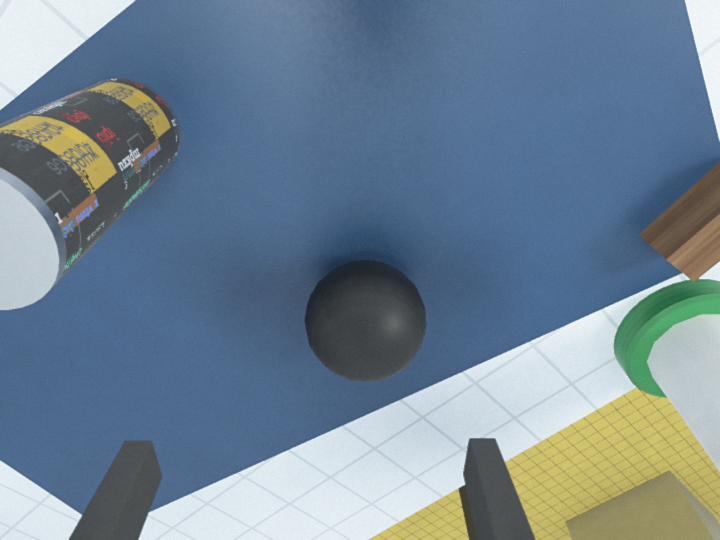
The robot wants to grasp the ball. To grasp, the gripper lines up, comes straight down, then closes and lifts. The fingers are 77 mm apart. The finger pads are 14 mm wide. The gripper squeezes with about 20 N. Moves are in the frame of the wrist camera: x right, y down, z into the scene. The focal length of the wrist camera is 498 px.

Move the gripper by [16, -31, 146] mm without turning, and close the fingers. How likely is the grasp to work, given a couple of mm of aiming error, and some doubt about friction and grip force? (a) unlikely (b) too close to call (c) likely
a

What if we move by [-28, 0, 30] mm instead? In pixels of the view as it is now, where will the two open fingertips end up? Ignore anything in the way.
[106, 422] and [355, 421]

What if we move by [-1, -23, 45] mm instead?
[208, 342] and [434, 341]

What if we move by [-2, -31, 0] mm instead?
[151, 334] and [459, 333]

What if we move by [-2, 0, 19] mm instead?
[178, 433] and [445, 432]
